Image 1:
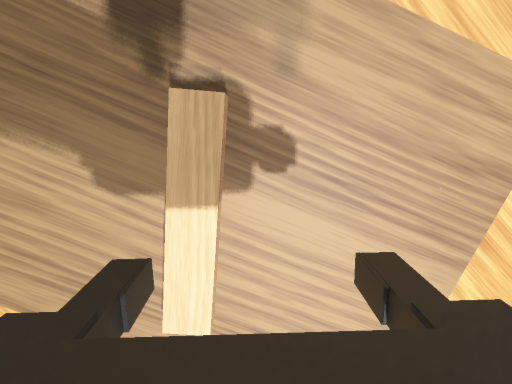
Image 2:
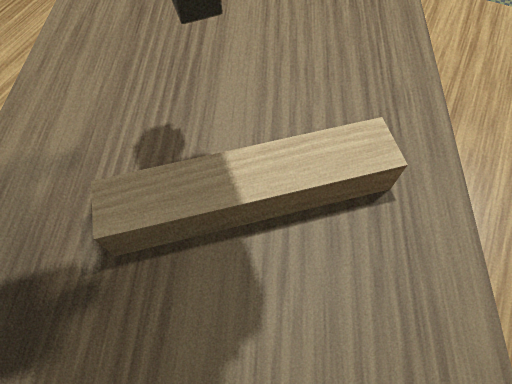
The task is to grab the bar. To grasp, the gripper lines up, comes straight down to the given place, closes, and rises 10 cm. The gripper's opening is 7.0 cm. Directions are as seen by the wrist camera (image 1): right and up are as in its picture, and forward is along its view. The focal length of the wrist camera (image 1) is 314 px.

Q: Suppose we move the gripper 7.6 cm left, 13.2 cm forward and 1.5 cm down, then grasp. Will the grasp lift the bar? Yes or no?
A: No

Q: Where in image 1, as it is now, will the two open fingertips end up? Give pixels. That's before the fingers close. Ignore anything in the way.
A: (110, 247) and (201, 245)

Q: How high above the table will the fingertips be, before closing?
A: 0.2 cm

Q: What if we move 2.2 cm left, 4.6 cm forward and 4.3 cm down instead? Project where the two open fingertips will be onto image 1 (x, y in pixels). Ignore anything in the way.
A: (139, 336) and (281, 332)

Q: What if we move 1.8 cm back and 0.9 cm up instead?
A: (132, 260) and (374, 253)
